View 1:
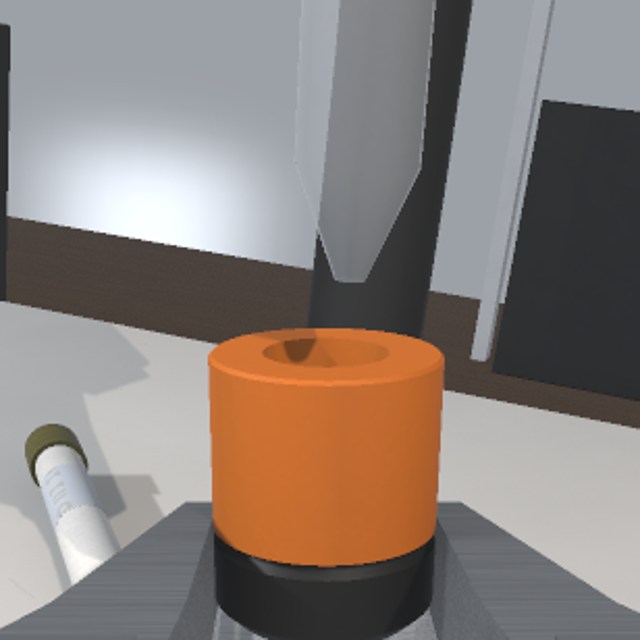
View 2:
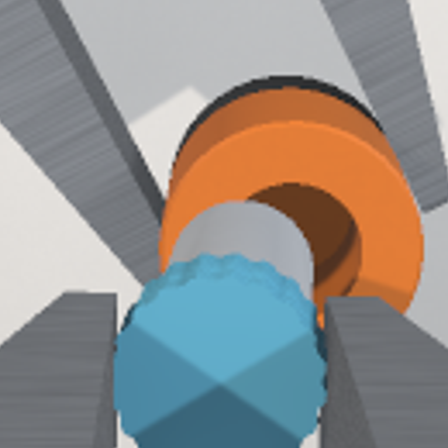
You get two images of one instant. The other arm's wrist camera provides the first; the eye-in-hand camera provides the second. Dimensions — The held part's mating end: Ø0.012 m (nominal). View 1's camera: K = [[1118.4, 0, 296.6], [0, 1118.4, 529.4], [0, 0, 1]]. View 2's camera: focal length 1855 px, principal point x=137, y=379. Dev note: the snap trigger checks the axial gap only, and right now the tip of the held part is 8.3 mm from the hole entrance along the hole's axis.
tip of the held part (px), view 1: x=349, y=279
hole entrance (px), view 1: x=325, y=351
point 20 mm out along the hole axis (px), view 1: x=327, y=151
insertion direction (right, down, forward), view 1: [0.00, 0.93, 0.38]
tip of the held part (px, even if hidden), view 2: x=248, y=240
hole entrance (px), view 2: x=291, y=253
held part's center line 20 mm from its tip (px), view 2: x=235, y=300
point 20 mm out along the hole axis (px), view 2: x=297, y=312
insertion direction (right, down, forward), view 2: [0.05, -0.31, 0.95]
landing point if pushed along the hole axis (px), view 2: x=247, y=219
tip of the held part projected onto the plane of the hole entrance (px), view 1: x=348, y=362
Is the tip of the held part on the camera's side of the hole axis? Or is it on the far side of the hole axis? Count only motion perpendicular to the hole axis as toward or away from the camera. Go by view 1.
camera's side
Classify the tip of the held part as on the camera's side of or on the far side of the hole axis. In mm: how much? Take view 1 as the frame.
5 mm to the camera's side
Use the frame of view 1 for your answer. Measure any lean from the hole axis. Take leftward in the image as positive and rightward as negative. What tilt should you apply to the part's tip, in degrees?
-3°
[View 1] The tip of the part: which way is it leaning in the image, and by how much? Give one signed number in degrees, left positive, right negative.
3°
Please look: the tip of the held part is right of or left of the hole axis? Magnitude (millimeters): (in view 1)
2 mm right
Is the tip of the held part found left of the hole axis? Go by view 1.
no
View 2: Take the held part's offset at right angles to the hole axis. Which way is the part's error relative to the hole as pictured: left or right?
Left
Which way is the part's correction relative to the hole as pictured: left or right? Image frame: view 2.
Right
